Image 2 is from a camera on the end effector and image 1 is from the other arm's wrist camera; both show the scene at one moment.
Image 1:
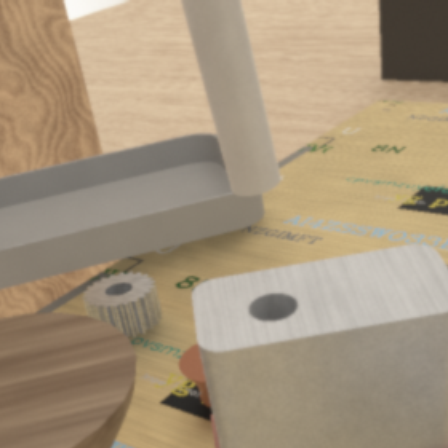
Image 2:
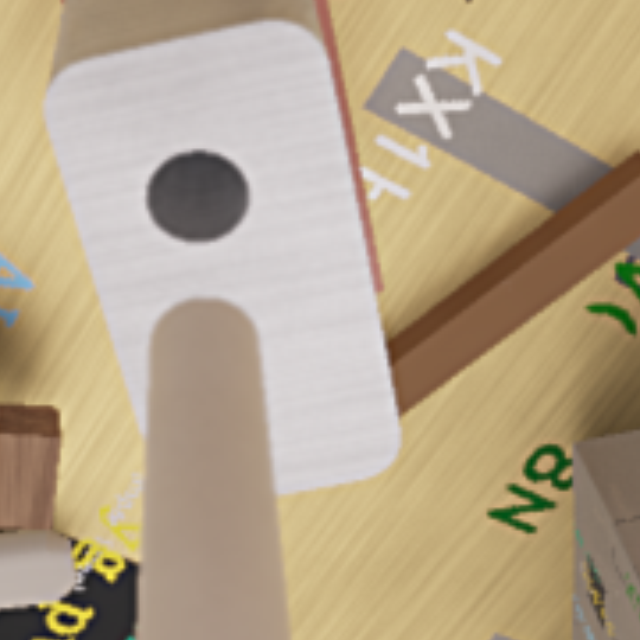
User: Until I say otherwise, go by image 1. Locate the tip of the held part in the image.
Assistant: [256, 183]

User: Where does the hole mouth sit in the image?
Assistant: [273, 306]

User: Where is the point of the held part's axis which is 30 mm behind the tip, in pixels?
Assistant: [216, 22]

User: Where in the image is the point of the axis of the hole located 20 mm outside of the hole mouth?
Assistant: [262, 225]

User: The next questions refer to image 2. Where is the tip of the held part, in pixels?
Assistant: [204, 347]

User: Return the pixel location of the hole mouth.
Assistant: [197, 197]

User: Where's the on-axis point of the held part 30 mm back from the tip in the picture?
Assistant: [210, 538]

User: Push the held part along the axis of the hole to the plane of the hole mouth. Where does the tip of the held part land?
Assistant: [199, 195]

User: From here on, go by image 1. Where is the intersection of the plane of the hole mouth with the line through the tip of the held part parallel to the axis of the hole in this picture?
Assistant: [272, 306]

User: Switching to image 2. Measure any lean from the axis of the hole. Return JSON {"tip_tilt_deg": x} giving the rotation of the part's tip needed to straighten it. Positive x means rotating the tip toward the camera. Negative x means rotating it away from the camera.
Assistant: {"tip_tilt_deg": 6.2}

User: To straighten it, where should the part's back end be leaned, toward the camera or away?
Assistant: It should be leaned away from the camera.
